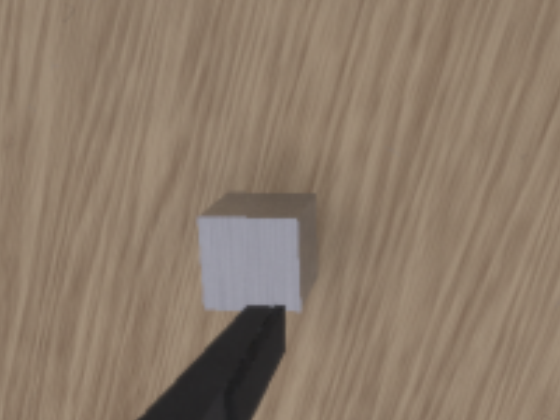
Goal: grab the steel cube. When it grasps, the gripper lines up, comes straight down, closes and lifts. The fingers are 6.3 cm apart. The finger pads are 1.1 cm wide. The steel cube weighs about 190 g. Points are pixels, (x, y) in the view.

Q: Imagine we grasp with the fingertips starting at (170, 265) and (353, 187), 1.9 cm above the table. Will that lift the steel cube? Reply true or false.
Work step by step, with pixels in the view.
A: Way in: clear.
The fingers overlap it by 1.0 cm from their tips.
Width at the pads: 3.3 cm
Once gripped, the pads press on it about 10° from head-on.
Weight: about 190 g
Center of mass: (262, 248), 0.8 cm horizontally from the middle of where it's gripped
The pads can hold that.
Answer: true
